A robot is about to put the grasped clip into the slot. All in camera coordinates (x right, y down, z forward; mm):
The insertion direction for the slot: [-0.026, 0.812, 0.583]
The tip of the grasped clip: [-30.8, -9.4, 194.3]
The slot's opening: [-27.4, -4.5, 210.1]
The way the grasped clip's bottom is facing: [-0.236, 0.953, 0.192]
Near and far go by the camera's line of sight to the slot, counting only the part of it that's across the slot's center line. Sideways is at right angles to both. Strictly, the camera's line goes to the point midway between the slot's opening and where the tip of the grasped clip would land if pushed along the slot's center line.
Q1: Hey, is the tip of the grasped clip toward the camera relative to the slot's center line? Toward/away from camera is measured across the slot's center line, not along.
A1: yes
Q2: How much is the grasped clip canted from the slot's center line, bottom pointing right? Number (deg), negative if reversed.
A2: -15.8
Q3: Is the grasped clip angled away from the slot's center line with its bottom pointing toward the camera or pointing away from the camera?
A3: toward
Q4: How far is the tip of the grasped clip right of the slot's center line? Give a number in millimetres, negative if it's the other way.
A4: -5.2
